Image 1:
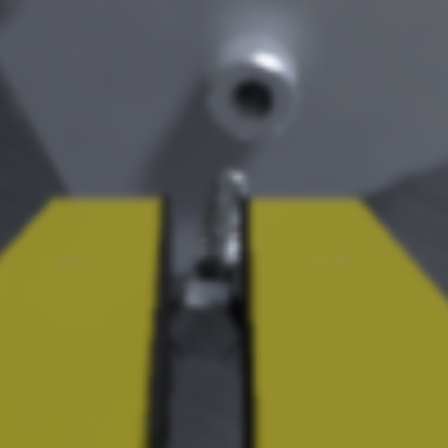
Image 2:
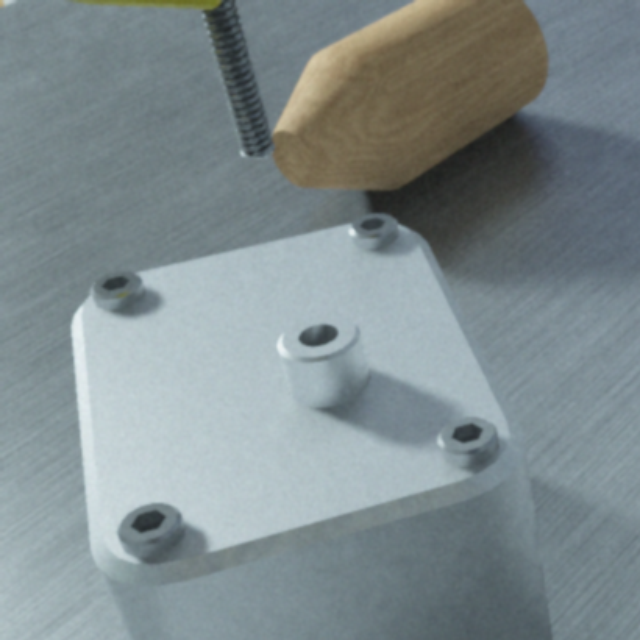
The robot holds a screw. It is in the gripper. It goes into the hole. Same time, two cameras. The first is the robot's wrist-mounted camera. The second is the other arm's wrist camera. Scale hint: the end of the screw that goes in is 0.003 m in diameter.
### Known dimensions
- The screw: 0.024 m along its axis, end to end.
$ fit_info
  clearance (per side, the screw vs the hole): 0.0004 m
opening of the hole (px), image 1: [252, 99]
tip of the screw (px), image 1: [228, 188]
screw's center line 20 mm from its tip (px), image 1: [208, 306]
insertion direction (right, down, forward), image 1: [0.00, -0.41, 0.91]
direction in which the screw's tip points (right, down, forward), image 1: [0.07, -0.41, 0.91]
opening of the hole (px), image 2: [318, 335]
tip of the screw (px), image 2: [258, 151]
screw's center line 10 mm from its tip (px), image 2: [228, 45]
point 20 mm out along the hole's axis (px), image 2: [273, 149]
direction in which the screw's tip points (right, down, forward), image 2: [0.05, 0.76, 0.65]
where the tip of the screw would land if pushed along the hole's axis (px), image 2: [307, 347]
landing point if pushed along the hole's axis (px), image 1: [228, 94]
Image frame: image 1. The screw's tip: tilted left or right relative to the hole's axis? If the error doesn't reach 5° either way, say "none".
none
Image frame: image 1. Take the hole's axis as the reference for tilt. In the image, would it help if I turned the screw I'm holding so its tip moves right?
No
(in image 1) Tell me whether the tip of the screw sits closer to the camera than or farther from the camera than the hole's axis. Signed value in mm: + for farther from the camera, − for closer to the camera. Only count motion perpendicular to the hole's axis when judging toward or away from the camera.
-1
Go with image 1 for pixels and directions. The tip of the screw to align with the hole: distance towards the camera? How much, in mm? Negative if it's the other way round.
-1
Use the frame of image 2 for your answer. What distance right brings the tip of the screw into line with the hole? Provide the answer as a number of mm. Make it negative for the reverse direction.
1
